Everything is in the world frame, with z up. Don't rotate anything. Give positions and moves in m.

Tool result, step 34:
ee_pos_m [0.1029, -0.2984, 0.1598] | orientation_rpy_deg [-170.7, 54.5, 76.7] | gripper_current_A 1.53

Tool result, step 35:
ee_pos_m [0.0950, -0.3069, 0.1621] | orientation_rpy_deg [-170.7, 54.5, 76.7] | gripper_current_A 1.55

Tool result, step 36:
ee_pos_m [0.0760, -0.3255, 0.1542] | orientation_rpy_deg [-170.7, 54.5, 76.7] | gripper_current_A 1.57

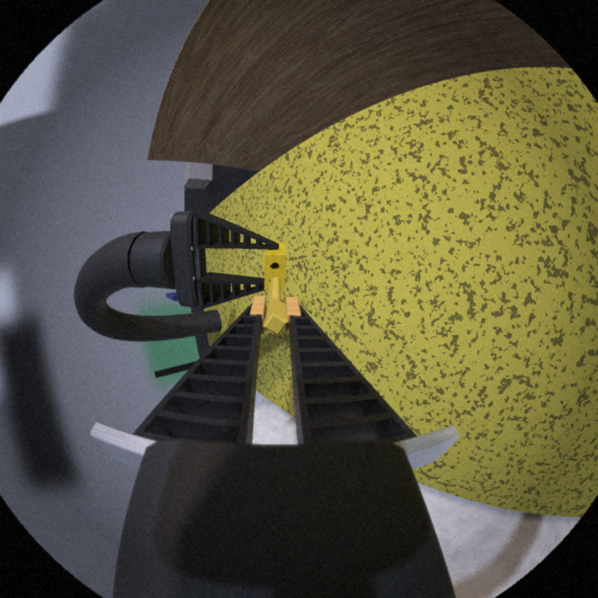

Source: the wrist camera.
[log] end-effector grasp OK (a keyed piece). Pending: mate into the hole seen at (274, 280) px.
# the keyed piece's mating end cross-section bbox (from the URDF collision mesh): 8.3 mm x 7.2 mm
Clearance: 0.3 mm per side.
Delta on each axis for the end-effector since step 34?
[-0.0269, -0.0271, -0.0056]
